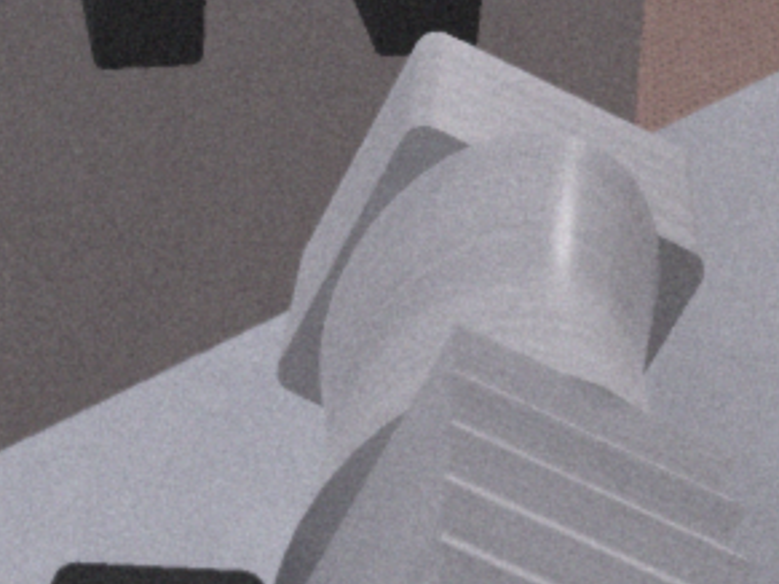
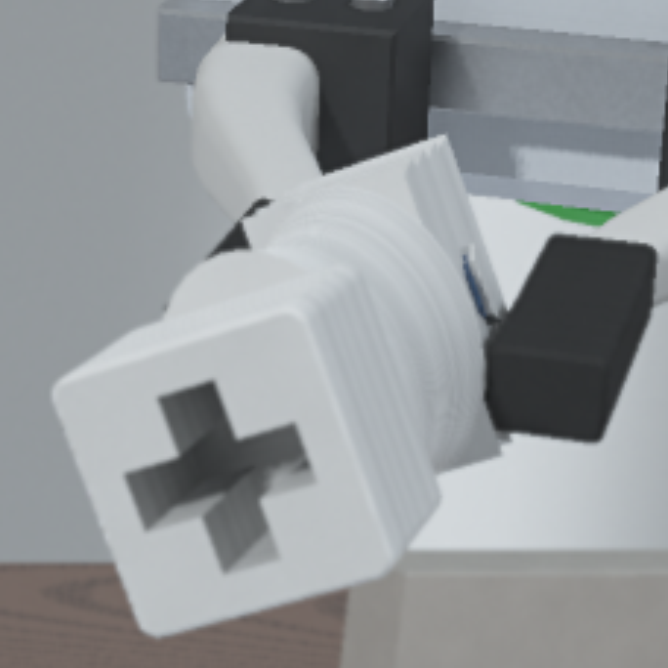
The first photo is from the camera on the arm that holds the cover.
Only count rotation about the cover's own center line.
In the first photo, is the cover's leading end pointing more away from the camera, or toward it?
away
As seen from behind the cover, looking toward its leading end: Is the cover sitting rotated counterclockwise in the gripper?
no
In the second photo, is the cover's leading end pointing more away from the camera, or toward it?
toward
